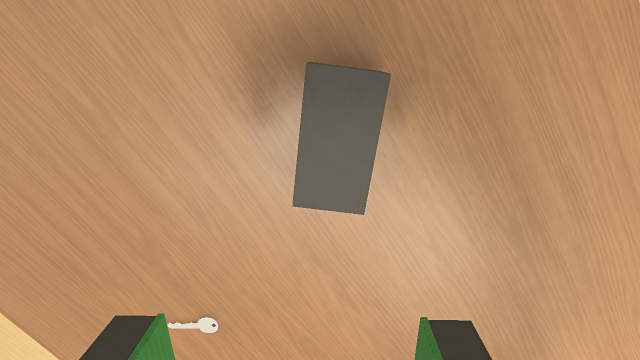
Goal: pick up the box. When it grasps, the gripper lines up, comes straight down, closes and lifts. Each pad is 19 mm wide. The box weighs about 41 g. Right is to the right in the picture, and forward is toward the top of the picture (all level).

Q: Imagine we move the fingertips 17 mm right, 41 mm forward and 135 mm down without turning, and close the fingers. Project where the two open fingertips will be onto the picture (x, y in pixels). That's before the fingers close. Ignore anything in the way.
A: [283, 115] and [394, 115]

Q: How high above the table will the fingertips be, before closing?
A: 22 mm

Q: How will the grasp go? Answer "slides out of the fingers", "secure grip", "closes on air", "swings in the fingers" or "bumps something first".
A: secure grip

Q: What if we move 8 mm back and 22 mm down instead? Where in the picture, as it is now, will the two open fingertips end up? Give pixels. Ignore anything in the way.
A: [202, 302] and [397, 305]

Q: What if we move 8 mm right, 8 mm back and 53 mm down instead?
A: [244, 255] and [400, 257]

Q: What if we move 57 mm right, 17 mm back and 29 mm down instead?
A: [355, 311] and [539, 314]
